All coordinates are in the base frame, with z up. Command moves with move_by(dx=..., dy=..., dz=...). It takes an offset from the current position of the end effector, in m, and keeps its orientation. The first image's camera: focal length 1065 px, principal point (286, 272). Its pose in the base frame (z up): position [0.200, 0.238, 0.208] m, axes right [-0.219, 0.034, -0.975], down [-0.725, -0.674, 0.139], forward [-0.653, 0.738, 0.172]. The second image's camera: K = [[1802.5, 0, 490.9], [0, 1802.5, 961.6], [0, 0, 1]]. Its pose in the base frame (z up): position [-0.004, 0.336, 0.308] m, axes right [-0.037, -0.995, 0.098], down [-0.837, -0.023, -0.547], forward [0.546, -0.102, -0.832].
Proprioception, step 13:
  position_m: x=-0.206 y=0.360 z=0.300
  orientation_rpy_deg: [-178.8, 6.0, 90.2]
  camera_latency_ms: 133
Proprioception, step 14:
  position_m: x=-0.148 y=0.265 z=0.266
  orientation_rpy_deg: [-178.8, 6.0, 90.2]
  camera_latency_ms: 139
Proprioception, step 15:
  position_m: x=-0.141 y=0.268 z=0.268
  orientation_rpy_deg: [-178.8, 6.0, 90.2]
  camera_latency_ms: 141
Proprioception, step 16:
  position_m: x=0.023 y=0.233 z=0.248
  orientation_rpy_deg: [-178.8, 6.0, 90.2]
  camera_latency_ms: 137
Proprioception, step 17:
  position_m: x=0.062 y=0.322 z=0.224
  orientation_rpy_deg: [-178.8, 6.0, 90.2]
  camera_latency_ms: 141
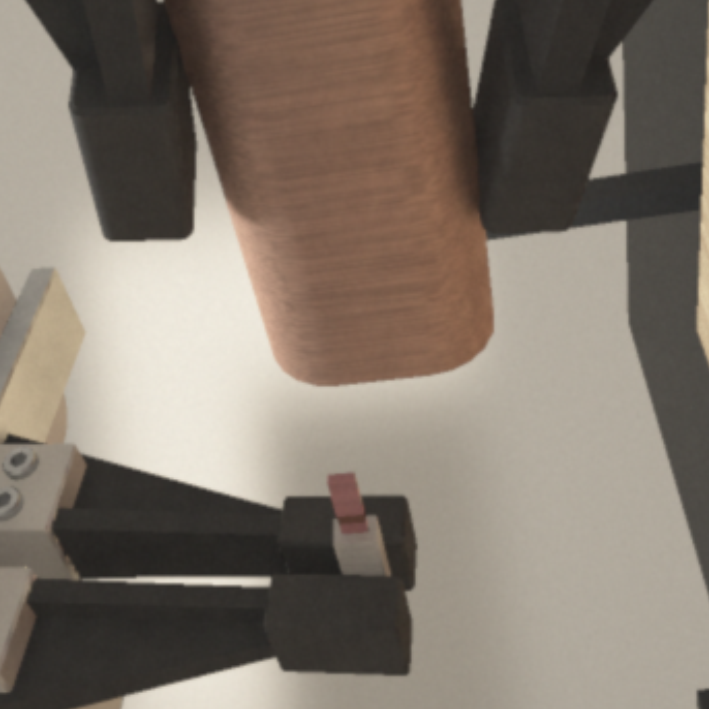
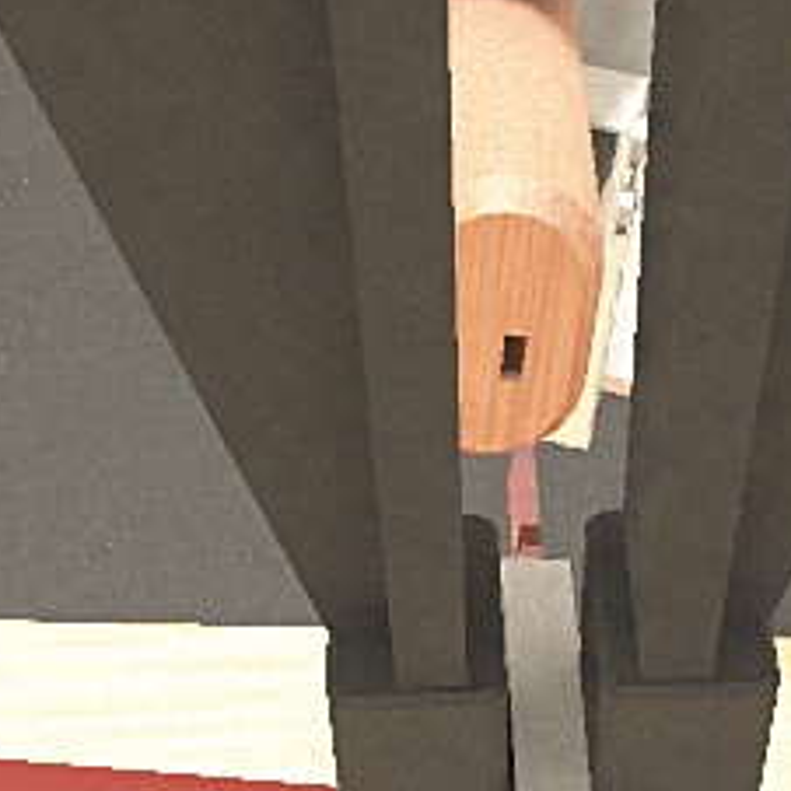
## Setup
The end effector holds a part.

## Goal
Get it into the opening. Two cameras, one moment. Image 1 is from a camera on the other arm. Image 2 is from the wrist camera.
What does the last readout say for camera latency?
141 ms

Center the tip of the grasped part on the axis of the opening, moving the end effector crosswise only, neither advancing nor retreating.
move_by(dx=0.000, dy=-0.002, dz=-0.011)
